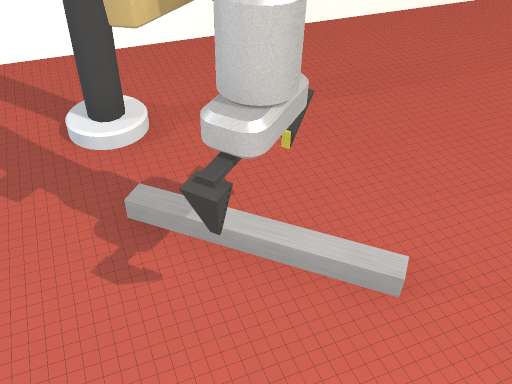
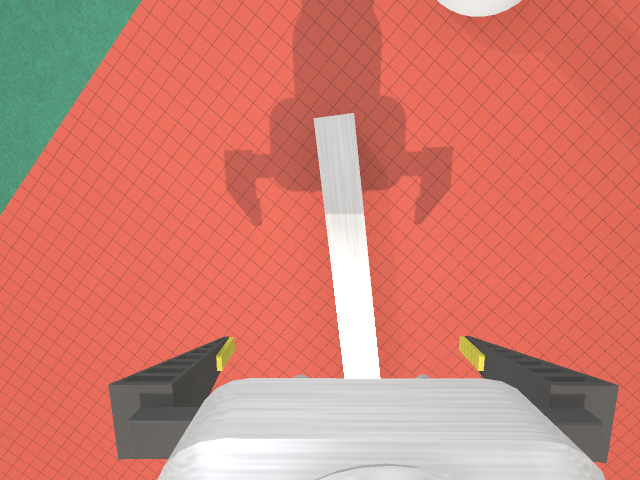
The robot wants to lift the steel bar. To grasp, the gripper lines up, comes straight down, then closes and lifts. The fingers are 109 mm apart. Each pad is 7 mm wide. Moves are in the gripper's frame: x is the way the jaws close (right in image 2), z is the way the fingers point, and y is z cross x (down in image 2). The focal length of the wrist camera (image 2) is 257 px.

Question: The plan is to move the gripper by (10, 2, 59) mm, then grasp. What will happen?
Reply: It's held firmly, and lifts cleanly.

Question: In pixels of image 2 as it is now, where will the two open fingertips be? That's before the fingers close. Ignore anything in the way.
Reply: (277, 302) and (430, 301)

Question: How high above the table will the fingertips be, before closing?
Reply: 15 mm

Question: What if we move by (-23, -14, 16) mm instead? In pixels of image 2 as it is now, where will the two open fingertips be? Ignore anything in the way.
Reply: (201, 303) and (401, 303)
